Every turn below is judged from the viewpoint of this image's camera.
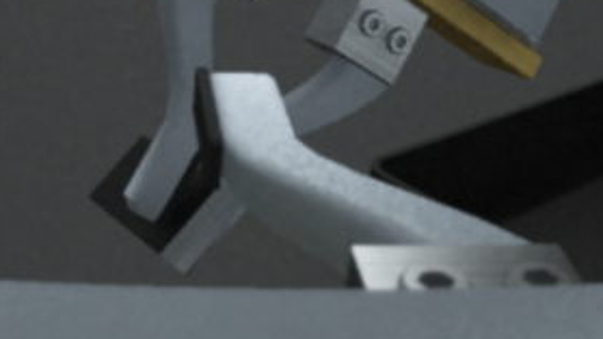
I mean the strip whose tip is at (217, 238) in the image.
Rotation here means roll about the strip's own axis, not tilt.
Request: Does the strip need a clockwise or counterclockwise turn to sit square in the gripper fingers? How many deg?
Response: counterclockwise, 14 deg

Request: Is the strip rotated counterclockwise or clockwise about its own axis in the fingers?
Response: clockwise
